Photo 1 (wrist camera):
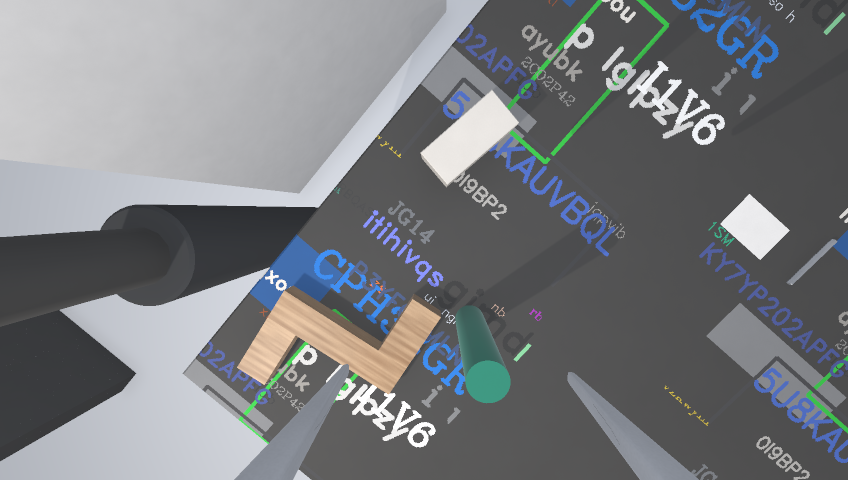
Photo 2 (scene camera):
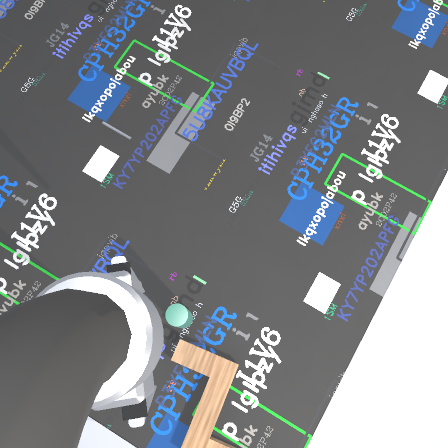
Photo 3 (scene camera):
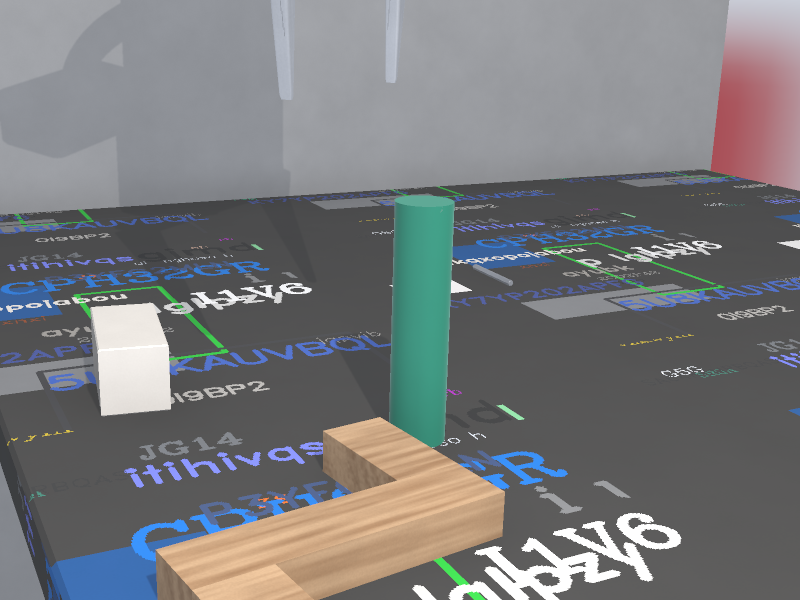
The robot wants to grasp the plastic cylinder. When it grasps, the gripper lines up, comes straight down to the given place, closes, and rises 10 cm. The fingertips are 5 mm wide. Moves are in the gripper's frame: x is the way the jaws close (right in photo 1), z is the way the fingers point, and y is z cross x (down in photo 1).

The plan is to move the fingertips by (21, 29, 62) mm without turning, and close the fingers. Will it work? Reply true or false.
true

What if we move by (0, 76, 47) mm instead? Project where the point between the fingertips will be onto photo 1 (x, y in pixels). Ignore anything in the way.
(448, 457)

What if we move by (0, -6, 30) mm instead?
(453, 333)

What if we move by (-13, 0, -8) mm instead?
(425, 381)

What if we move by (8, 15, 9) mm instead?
(471, 393)

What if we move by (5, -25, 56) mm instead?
(460, 286)

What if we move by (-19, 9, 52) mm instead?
(418, 342)

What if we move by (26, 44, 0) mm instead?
(513, 471)

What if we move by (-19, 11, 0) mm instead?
(413, 396)
